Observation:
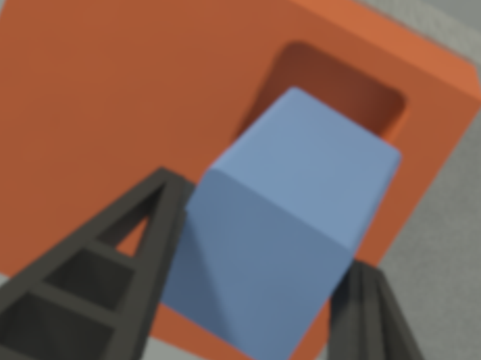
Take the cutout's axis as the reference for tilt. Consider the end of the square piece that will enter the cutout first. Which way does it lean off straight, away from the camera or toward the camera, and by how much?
Away from the camera, 6.3°

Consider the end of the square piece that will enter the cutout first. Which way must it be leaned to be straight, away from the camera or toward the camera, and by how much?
Toward the camera, 6.3°

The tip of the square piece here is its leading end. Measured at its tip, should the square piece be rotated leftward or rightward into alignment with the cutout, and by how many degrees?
Leftward, 11.9°

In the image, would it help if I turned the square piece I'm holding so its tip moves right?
No

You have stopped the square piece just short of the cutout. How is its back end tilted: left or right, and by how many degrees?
Left, 11.9°
